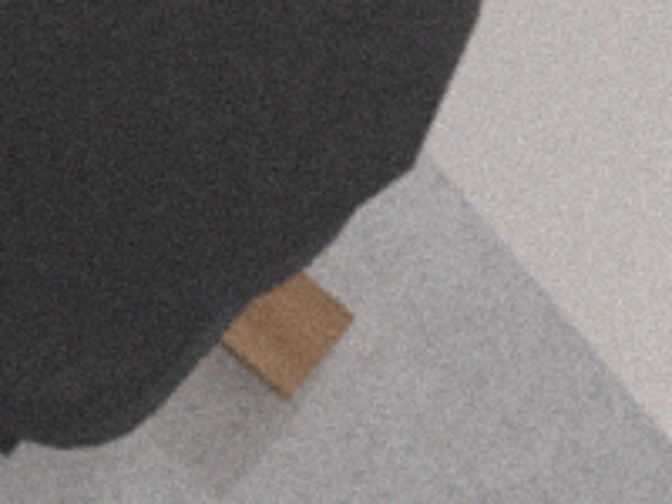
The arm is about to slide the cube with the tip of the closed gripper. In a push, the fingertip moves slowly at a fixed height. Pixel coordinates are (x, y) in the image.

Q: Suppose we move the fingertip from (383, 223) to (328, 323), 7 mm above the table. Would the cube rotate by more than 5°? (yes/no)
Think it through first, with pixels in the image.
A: In the image, it goes mostly down.
The center of mass is at (281, 327).
The push's line passes right of the center of mass.
Pushing down, right of the center of mass, turns it clockwise.
Answer: yes
